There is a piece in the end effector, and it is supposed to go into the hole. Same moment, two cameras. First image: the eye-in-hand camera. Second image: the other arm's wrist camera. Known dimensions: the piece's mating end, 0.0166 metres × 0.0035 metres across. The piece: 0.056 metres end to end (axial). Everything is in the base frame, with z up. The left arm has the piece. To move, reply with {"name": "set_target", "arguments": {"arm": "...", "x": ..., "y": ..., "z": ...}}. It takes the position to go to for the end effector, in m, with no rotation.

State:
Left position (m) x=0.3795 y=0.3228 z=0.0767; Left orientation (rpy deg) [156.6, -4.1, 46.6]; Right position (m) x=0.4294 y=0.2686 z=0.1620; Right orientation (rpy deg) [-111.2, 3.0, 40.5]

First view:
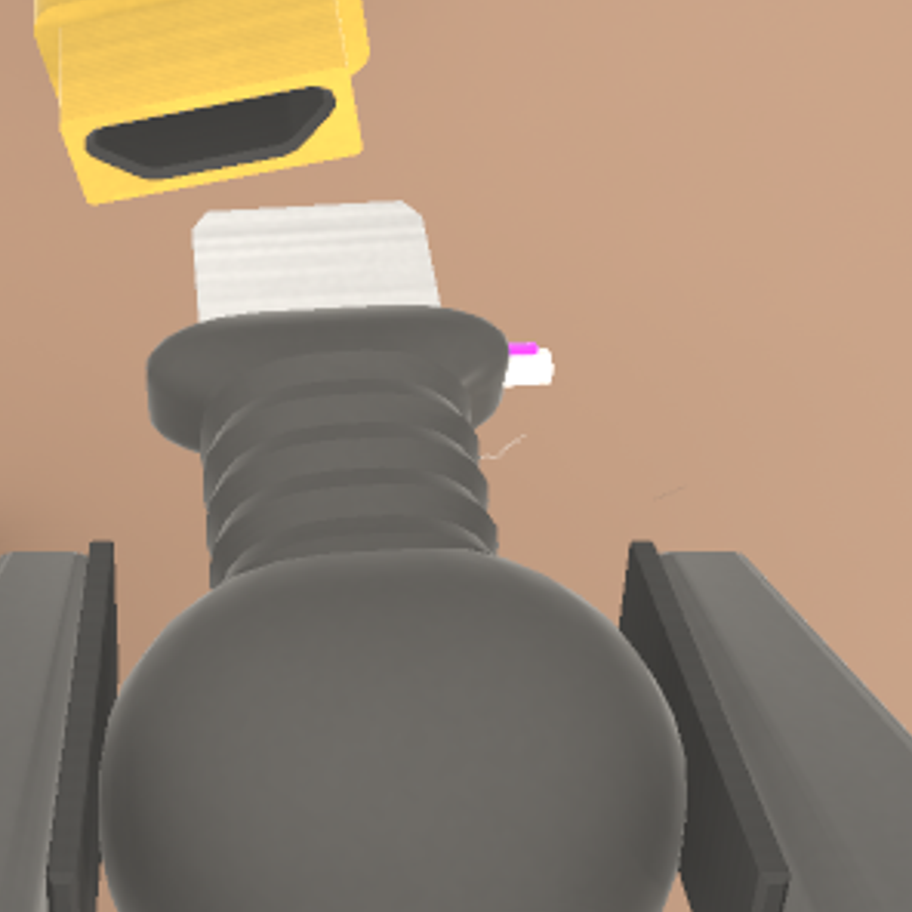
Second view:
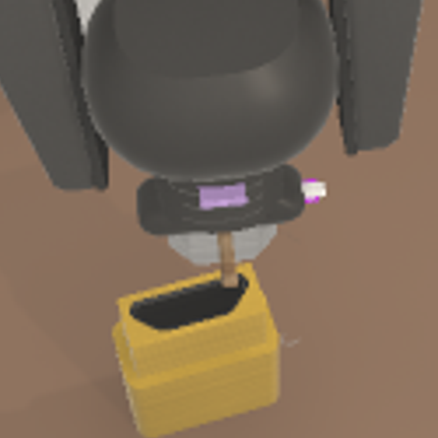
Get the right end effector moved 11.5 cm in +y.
{"name": "set_target", "arguments": {"arm": "right", "x": 0.4294, "y": 0.3836, "z": 0.1620}}

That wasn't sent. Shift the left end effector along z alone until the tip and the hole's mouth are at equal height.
{"name": "set_target", "arguments": {"arm": "left", "x": 0.3795, "y": 0.3228, "z": 0.0650}}
